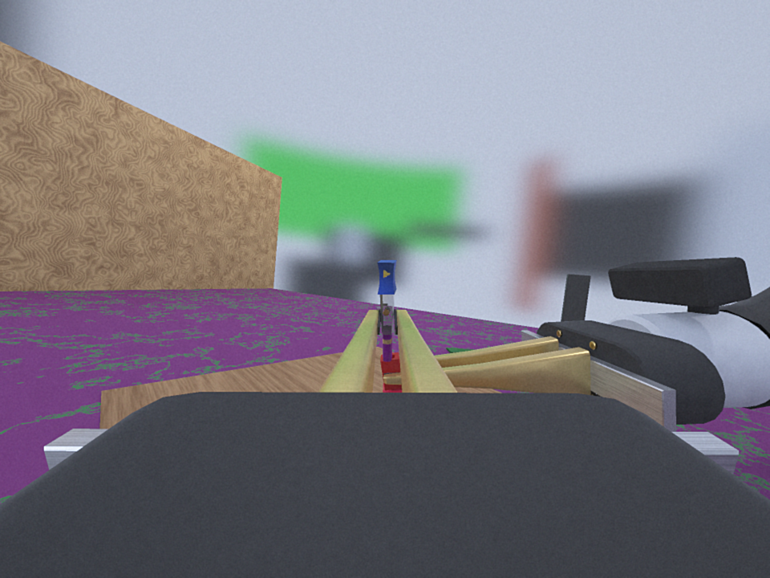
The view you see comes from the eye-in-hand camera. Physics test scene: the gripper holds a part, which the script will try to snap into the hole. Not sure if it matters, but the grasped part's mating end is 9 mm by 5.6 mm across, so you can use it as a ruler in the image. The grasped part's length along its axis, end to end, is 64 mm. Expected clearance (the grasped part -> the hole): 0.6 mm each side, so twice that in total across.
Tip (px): [387, 358]
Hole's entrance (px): [389, 356]
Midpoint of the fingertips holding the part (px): [387, 312]
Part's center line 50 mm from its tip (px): [387, 283]
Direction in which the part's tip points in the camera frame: [0.00, 0.98, 0.19]
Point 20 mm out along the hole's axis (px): [385, 327]
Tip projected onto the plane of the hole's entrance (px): [387, 360]
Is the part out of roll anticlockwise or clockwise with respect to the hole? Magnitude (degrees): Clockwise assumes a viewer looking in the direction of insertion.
Unclear from this view: probably between 17 degrees clockwise and 17 degrees anticlockwise. A closer look or another angle would help.
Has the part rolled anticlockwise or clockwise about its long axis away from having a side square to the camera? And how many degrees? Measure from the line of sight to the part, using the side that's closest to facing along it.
Unclear from this view: probably between 26 degrees clockwise and 9 degrees anticlockwise. I'd look again from closer, or from another side.
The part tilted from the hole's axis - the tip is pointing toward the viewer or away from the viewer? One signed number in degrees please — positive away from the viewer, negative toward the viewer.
9
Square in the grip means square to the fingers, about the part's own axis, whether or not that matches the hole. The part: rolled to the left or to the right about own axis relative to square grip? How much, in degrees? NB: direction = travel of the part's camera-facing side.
Can't tell exactly from this view: probably between 34 degrees left and 0 degrees. A closer look or another angle would help.
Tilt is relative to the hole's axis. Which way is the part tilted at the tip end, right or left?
Left
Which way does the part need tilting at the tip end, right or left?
Right
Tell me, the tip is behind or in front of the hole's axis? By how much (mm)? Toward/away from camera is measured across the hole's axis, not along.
Can't tell exactly from this view: probably between 14 mm in front and 4 mm in front. A closer look or another angle would help.
